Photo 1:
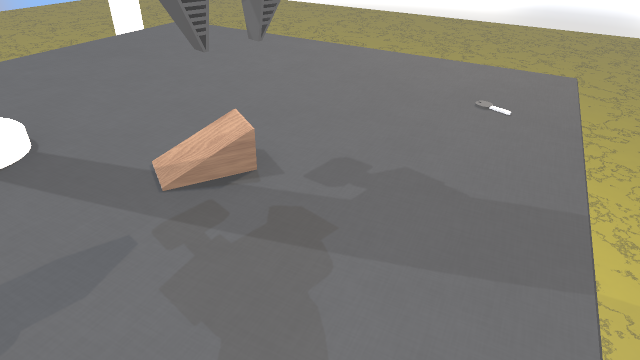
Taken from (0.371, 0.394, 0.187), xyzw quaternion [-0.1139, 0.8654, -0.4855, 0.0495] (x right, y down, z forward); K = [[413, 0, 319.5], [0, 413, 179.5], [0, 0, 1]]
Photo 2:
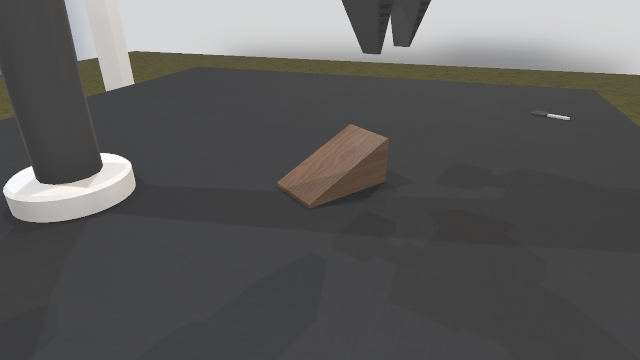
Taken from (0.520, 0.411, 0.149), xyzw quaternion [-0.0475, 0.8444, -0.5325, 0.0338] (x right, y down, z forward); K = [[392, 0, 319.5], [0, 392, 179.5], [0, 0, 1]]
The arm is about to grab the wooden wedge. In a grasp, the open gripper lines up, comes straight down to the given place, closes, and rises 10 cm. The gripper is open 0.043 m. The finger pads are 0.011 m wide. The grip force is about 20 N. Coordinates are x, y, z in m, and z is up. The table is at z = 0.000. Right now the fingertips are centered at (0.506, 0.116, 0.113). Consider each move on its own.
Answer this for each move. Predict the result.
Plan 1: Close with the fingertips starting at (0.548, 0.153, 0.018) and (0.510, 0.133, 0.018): The fingers miss it, and close on air.
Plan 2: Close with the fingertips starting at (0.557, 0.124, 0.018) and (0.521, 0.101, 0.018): A finger hits the wooden wedge on the way in.
